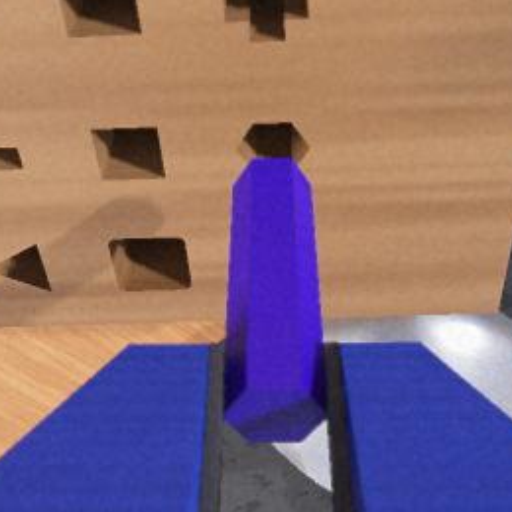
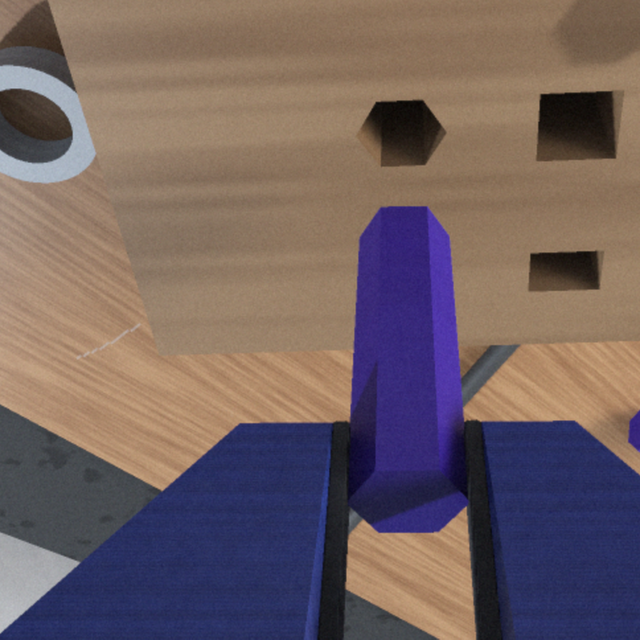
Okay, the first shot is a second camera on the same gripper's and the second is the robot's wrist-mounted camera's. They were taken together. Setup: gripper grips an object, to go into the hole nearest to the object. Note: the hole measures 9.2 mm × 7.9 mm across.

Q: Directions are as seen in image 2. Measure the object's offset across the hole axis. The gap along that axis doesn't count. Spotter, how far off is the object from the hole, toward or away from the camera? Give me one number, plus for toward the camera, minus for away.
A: -3.9 mm
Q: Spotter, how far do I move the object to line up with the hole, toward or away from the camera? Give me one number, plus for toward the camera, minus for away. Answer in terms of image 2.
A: +3.9 mm
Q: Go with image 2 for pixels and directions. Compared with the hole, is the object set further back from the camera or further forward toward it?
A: Further back
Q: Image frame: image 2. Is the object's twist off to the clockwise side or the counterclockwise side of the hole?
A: clockwise
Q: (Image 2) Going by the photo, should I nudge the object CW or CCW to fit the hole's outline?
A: Nudge it 2° CCW.
